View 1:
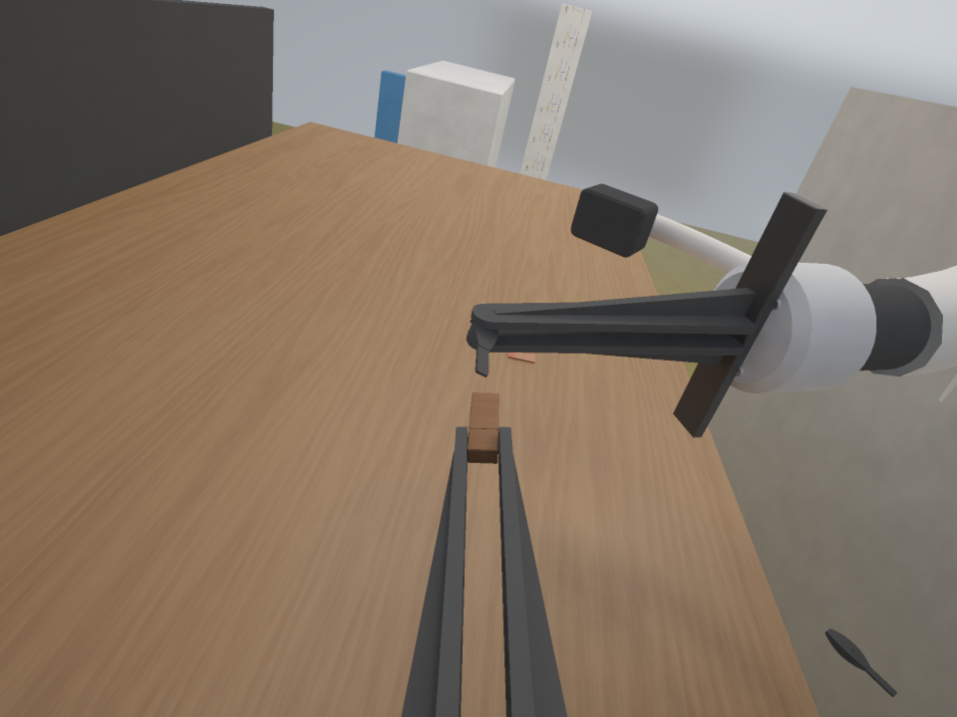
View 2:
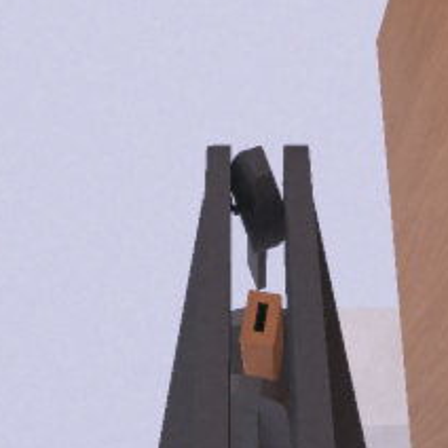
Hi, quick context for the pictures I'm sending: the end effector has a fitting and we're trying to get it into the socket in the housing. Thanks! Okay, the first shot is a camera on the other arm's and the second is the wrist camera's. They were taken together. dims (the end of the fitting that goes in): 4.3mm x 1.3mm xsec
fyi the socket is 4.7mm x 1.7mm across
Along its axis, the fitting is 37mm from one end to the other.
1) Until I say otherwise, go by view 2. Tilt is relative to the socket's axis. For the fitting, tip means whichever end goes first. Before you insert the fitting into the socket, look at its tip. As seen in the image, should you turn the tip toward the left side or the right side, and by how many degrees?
The right side, 2 degrees
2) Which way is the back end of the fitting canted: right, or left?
It's canted right.
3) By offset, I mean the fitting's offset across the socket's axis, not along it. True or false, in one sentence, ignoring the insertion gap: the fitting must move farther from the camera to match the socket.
False, it must not move farther from the camera.
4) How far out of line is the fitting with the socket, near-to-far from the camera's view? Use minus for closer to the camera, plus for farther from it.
+1.7 mm
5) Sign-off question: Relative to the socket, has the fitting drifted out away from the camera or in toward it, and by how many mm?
Out away from the camera, 1.7 mm
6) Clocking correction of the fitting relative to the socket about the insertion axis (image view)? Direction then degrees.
CW 29 deg
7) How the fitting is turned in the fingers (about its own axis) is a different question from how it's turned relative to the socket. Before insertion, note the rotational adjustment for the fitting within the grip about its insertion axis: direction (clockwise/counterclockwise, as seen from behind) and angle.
Clockwise, 18°
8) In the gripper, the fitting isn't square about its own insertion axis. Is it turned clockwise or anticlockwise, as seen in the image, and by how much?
anticlockwise, 18°
